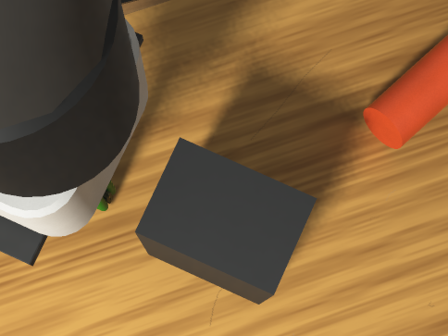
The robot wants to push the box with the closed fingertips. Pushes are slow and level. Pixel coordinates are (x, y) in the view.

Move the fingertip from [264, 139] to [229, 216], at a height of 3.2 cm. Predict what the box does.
It slides along with almost no turn.
